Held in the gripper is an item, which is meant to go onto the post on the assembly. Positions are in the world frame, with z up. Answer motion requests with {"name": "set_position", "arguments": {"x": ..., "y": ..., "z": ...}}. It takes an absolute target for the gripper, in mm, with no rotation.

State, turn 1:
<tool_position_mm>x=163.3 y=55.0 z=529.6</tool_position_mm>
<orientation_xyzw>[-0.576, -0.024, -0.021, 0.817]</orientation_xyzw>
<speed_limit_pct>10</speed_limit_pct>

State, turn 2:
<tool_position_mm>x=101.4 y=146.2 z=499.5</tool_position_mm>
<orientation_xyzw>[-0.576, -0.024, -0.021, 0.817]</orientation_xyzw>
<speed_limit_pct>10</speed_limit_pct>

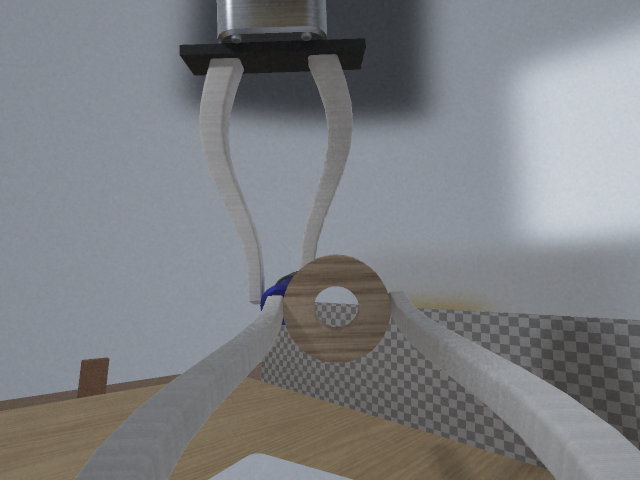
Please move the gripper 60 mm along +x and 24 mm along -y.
{"name": "set_position", "arguments": {"x": 161.4, "y": 122.2, "z": 499.5}}

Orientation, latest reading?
[-0.576, -0.024, -0.021, 0.817]
